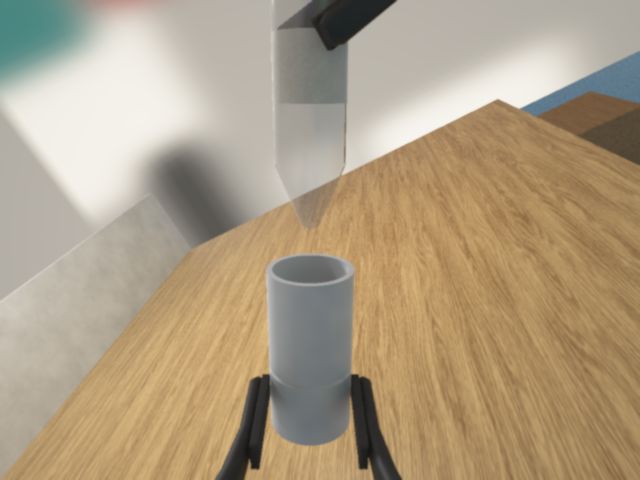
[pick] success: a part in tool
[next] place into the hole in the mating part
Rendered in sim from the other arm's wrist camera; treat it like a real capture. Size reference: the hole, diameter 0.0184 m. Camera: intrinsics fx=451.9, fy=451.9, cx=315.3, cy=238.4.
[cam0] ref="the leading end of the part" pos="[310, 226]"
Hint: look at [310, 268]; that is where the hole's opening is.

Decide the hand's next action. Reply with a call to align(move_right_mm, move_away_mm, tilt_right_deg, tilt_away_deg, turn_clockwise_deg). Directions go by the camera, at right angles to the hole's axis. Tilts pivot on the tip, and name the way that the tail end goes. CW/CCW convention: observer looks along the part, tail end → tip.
align(0.0, 0.0, 0, 0, 0)

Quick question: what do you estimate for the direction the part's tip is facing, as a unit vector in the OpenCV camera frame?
[0.00, 0.95, 0.31]

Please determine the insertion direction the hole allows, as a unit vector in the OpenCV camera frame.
[0.00, 0.95, 0.31]

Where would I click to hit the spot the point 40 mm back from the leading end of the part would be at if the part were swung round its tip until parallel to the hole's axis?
[310, 38]

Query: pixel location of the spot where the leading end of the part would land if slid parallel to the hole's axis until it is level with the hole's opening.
[310, 268]

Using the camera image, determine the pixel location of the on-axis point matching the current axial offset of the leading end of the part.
[310, 226]
